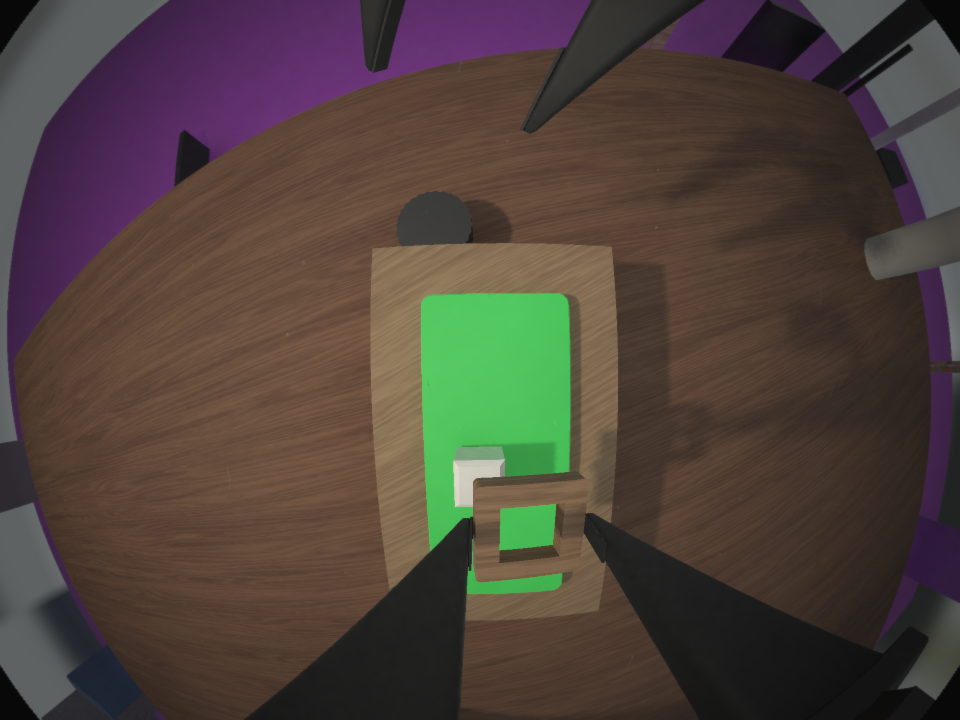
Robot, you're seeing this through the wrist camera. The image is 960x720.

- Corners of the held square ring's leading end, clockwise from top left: [472, 477], [579, 470], [570, 559], [473, 569]
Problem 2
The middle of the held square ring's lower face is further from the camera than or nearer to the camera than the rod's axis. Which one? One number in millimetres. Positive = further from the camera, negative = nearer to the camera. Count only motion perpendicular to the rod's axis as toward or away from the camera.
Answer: 8
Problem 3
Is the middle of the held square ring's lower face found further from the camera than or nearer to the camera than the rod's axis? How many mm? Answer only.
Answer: Further, 8 mm
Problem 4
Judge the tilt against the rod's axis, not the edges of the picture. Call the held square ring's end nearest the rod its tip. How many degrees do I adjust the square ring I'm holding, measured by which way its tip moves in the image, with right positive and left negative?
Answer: 6°
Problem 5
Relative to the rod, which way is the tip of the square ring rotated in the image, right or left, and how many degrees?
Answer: Left, 6 degrees
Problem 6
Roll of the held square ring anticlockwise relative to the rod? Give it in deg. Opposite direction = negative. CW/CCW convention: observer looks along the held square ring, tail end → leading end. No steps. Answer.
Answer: -1
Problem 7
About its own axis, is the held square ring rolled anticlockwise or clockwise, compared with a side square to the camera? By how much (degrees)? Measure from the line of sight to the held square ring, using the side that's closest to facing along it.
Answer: Clockwise, 26°
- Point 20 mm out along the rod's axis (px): [479, 507]
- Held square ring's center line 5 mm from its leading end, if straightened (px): [527, 529]
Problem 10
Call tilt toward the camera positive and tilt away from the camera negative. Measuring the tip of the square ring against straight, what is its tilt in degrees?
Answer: +3°
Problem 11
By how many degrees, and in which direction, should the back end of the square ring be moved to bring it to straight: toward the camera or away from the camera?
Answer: 3°, toward the camera
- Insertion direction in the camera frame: [0.00, 0.00, 1.00]
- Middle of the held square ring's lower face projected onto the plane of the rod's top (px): [519, 500]
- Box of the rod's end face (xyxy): [458, 466, 500, 504]
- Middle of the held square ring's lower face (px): [526, 523]
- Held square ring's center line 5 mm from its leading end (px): [529, 530]
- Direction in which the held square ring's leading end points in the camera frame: [-0.12, -0.04, 0.99]
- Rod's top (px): [479, 485]
